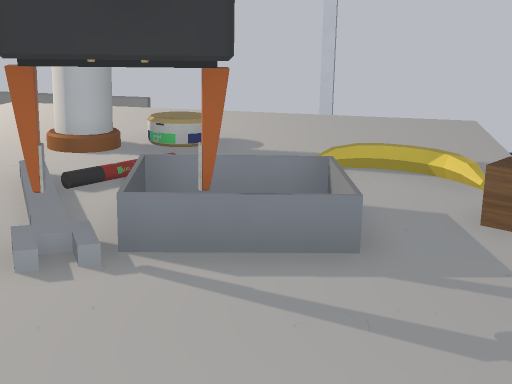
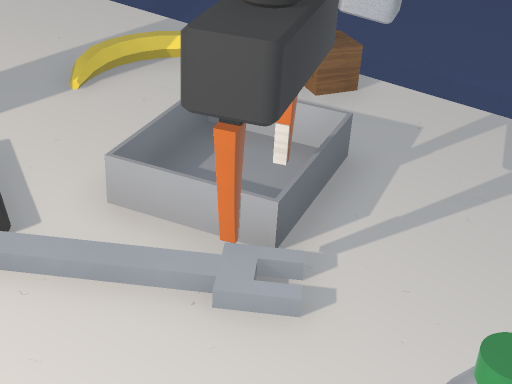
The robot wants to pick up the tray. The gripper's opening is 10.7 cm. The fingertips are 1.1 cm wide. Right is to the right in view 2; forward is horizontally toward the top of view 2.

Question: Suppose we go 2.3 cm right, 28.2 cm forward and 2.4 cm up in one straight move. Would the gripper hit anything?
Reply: No
